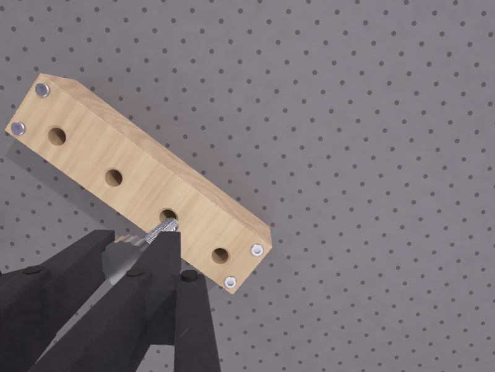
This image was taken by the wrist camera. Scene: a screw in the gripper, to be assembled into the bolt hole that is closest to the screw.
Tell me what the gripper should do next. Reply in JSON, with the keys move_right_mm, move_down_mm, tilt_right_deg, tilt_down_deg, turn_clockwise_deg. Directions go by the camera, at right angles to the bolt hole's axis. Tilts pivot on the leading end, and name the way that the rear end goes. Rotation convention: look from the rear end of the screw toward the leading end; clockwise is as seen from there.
{"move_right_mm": -2.2, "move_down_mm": -3.1, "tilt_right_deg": 7, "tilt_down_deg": 0, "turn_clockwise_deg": 0}
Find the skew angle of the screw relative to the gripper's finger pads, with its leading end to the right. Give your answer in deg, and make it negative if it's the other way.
7
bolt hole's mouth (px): (167, 218)
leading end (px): (171, 224)
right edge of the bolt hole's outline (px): (175, 218)
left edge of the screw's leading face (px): (164, 224)
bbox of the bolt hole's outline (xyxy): [158, 210, 175, 227]
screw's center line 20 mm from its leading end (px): (155, 238)
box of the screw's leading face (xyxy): [164, 217, 178, 232]
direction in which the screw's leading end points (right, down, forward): [0.14, -0.20, 0.97]
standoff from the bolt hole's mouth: 0.6 mm
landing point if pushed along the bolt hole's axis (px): (171, 224)
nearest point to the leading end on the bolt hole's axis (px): (166, 218)
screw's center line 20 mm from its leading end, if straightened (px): (161, 238)
